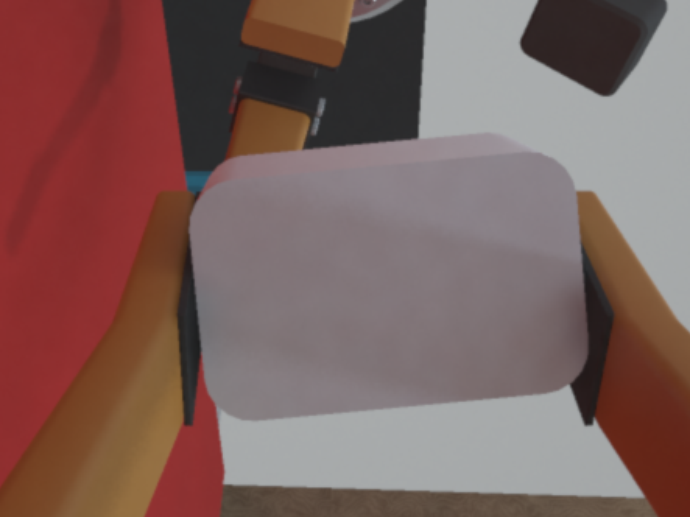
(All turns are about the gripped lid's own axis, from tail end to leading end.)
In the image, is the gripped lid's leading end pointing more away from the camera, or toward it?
away
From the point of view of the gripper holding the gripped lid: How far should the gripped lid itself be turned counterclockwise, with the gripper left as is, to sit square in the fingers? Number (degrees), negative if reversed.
-5
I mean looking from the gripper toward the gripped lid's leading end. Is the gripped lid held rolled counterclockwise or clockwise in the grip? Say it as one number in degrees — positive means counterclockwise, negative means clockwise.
5
